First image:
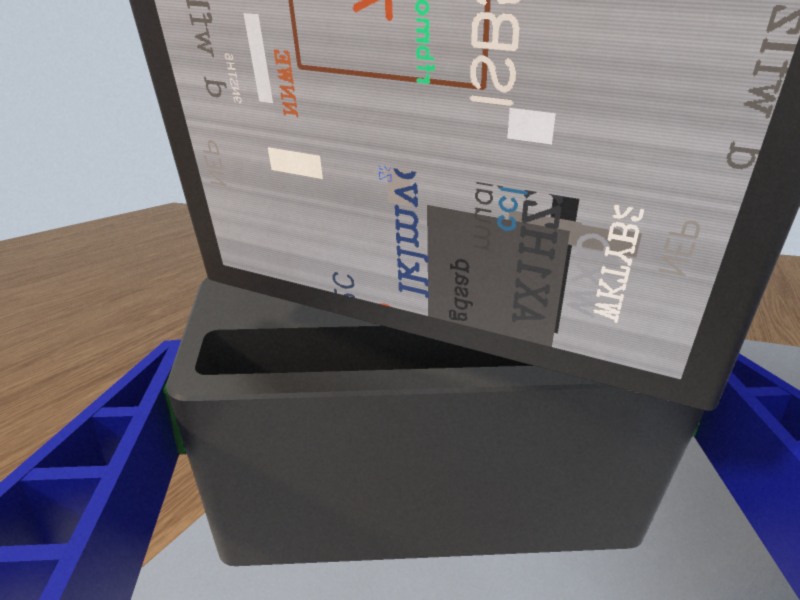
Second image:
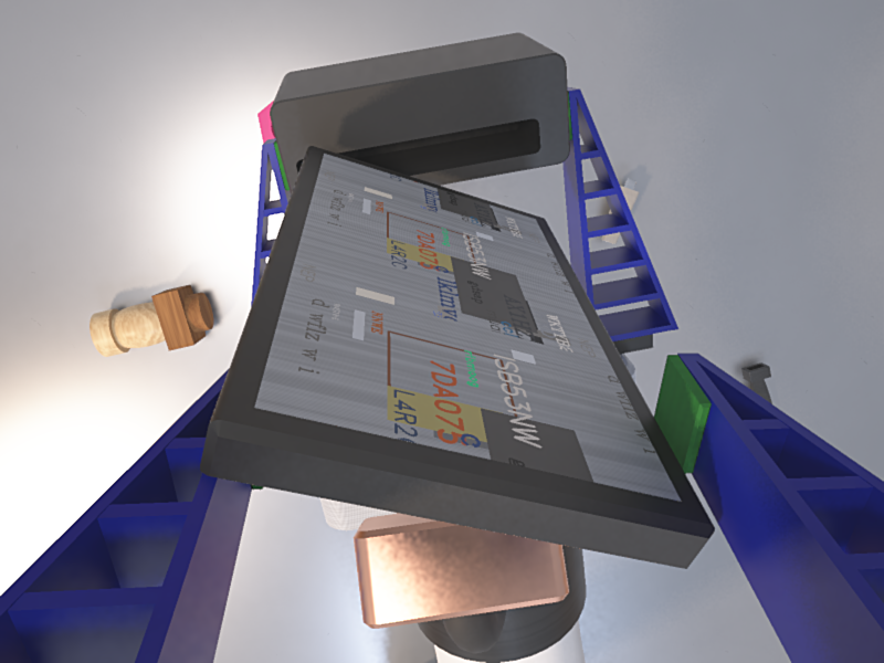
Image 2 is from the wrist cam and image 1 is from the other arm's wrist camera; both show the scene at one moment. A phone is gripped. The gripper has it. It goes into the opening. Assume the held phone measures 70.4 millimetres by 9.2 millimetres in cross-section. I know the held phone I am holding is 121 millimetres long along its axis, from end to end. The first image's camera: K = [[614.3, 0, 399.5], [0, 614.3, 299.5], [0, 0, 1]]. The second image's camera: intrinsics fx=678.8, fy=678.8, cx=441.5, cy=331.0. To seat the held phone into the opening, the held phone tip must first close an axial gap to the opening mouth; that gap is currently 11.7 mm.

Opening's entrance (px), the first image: (428, 345)
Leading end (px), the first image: (434, 322)
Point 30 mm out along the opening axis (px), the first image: (438, 172)
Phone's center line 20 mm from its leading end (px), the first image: (434, 191)
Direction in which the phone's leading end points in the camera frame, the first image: [0.04, 0.79, 0.62]
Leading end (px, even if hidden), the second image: (427, 196)
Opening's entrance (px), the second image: (420, 156)
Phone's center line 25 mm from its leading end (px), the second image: (432, 230)
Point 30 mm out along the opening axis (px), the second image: (431, 189)
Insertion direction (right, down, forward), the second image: [-0.12, -0.50, 0.86]
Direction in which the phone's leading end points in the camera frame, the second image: [-0.07, -0.51, 0.86]
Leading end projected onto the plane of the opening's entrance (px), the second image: (423, 183)
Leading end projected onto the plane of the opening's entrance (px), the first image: (430, 383)
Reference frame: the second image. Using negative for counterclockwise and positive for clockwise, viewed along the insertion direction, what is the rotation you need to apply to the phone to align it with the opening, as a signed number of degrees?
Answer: -27°
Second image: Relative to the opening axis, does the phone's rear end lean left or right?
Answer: Left
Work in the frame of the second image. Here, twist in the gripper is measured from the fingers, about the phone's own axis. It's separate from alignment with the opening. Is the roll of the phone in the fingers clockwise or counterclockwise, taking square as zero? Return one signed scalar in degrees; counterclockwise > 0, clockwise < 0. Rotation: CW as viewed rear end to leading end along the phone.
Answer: -18
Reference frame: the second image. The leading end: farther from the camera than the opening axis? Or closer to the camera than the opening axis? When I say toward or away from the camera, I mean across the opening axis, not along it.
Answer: Farther
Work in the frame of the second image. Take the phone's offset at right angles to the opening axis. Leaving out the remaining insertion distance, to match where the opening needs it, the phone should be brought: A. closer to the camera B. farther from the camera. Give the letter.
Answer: A
